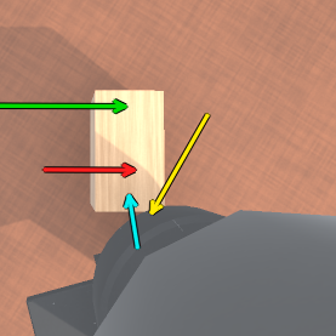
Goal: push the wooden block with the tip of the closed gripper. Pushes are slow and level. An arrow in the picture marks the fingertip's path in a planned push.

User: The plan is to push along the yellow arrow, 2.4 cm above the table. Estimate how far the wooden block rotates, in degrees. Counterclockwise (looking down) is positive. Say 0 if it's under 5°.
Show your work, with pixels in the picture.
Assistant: The push goes from [207, 115] to [152, 212].
In the picture, it goes mostly down.
The center of mass is at [123, 152].
The push's line passes right of the center of mass.
Pushing down, right of the center of mass, turns it clockwise.
Answer: -22
